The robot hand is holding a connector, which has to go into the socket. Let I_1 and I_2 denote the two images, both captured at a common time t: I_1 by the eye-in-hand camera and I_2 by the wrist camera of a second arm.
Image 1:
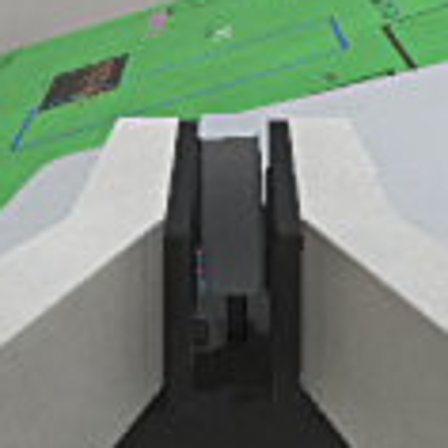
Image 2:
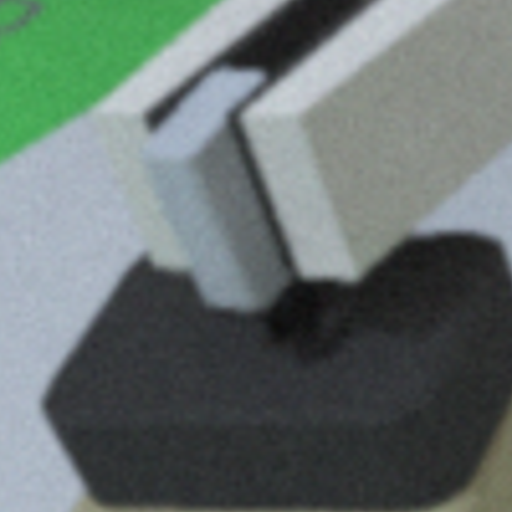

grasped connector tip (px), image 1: [238, 332]
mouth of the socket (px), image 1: [199, 333]
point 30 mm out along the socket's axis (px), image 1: [185, 84]
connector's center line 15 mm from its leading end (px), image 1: [232, 207]
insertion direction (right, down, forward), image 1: [0.05, 0.99, 0.11]
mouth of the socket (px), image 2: [329, 330]
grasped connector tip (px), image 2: [298, 318]
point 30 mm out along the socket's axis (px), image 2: [220, 71]
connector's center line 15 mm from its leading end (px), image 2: [242, 198]
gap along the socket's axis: 0.3 mm
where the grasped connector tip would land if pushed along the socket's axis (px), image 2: [299, 320]
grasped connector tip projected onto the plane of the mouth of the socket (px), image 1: [238, 334]
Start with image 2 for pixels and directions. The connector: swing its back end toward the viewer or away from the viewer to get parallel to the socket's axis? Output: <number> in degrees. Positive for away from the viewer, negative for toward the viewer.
0.7
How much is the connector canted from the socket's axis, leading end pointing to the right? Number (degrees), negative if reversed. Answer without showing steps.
1.4
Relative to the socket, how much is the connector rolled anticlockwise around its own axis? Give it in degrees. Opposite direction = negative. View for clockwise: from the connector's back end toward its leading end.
-10.8
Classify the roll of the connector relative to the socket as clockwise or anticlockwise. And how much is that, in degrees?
10.8 deg clockwise
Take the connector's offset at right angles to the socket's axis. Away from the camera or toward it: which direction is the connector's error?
Away from the camera.
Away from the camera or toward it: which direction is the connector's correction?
Toward the camera.
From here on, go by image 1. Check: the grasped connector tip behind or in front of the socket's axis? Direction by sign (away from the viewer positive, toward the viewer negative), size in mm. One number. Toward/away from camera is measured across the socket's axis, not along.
-1.0
